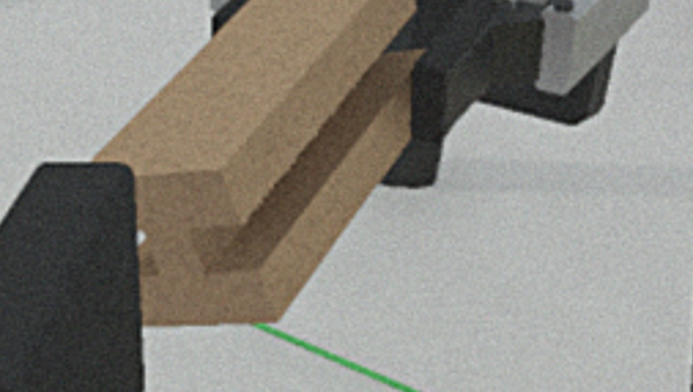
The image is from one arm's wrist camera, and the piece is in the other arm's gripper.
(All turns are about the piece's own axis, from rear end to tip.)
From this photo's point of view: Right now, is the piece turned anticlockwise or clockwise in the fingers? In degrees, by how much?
anticlockwise, 19.7°
